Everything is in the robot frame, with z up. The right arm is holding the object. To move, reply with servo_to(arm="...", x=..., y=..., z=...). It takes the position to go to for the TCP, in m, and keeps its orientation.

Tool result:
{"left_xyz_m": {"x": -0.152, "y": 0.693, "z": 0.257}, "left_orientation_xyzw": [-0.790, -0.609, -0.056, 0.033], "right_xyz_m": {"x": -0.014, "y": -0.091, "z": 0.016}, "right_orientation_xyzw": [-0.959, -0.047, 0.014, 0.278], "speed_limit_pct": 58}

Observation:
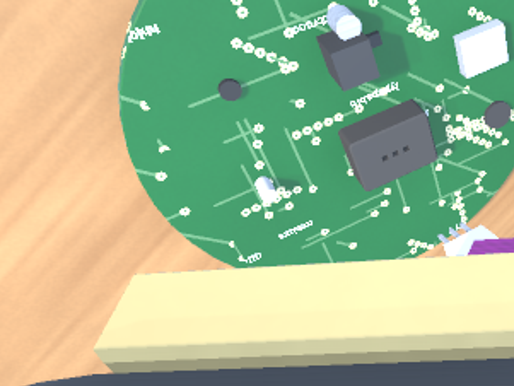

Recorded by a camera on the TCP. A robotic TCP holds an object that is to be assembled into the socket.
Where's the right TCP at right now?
{"x": -0.014, "y": -0.091, "z": 0.016}

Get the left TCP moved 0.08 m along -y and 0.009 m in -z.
servo_to(arm="left", x=-0.152, y=0.613, z=0.248)

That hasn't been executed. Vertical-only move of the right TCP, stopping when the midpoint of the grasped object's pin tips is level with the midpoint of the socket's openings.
servo_to(arm="right", x=-0.014, y=-0.091, z=-0.007)

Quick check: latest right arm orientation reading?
[-0.959, -0.047, 0.014, 0.278]
